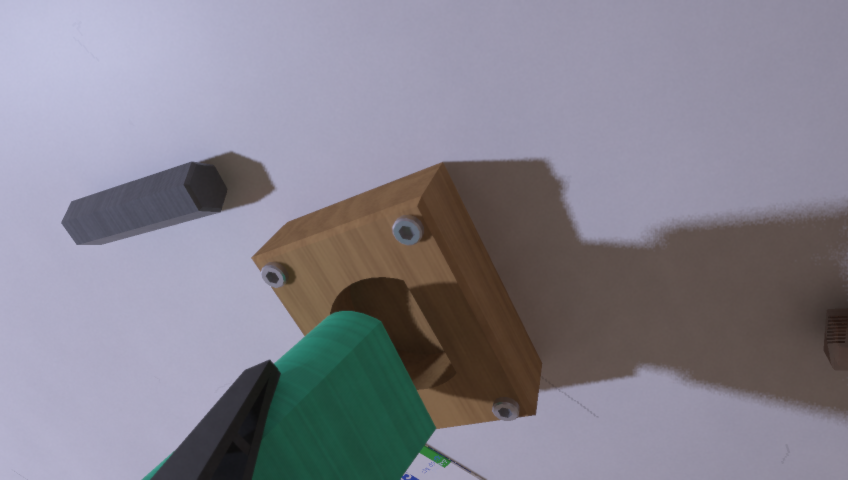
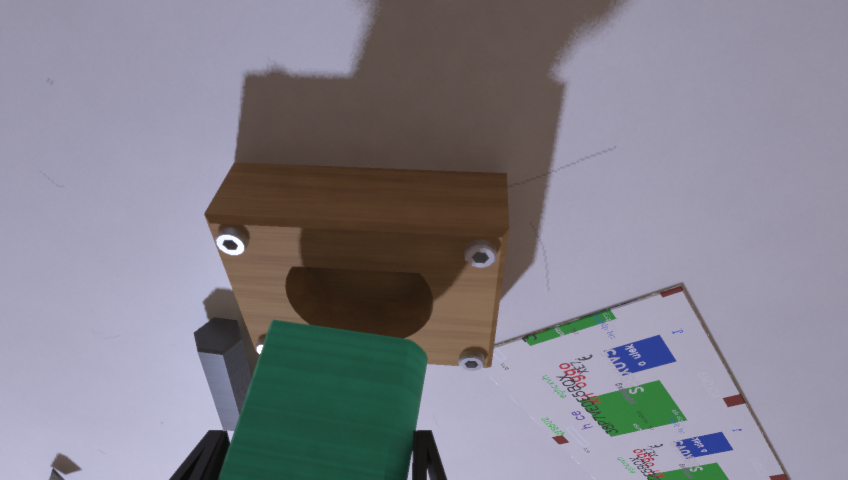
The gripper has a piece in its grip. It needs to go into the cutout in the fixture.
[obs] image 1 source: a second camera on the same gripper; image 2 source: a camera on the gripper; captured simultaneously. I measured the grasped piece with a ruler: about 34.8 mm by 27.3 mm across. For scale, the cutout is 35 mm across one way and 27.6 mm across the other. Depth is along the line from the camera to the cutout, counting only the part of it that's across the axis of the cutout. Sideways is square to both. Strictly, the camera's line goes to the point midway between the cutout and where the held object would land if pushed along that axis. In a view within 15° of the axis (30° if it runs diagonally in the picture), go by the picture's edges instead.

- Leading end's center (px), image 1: (377, 375)
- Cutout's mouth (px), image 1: (396, 336)
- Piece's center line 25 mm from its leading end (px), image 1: (300, 460)
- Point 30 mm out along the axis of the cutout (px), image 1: (349, 433)
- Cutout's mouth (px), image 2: (359, 299)
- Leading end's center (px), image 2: (348, 346)
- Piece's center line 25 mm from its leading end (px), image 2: (318, 468)
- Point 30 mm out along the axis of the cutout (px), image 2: (333, 416)
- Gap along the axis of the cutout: 13.5 mm
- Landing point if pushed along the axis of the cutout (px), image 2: (359, 299)
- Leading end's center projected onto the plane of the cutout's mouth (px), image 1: (396, 336)
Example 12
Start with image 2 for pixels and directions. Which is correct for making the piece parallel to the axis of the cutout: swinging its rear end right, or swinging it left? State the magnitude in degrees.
Right, 1°
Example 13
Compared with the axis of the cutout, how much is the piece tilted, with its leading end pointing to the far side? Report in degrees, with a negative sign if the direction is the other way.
-17
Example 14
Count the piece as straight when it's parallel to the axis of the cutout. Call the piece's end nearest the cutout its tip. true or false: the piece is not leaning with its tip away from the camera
true
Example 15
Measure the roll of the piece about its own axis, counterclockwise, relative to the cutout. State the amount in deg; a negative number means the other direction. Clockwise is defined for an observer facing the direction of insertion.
0
